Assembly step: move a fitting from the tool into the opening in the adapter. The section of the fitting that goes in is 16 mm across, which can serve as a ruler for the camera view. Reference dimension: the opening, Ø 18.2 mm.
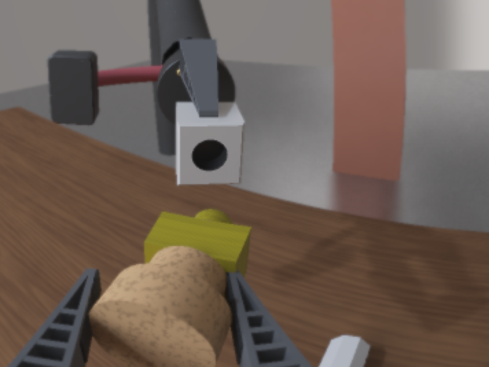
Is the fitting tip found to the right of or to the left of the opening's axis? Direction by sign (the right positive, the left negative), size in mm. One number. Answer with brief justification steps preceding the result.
Tip at (213,224), opening at (209,155)
Gap along the axis ≈ 56.1 mm
Pushed straight in, it lands at (203,161)
Its miss has a component of 7.7 px to the left
Scale that way ≈ 1.98 px/mm
Offset = 7.7 / 1.98 = 3.9 mm
Answer: -3.9
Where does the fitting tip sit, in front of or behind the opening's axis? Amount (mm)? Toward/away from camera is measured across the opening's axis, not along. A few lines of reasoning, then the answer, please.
Tip at (213,224), opening at (209,155)
Gap along the axis ≈ 56.1 mm
Pushed straight in, it lands at (203,161)
Its miss has a component of 4.7 px away from the viewer
Scale that way ≈ 1.71 px/mm
Offset = 4.7 / 1.71 = 2.7 mm
Answer: behind, 2.7 mm
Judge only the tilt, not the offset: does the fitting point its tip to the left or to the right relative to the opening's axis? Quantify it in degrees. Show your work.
Tip at (213,224)
50 mm back along its center line: (166,314)
If it were straight, that would be at (230,318)
The difference has a component of 62.4 px to the left
At about 3.53 px/mm, that's 62.4 / 3.53 = 17.7 mm
Its tail end leans asin(17.7 / 50) = 21° that way, so its tip points to the right
Answer: right, 21°
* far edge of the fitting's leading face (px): (216,239)
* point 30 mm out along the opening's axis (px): (215,184)
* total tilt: 21°
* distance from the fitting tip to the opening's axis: 4.7 mm
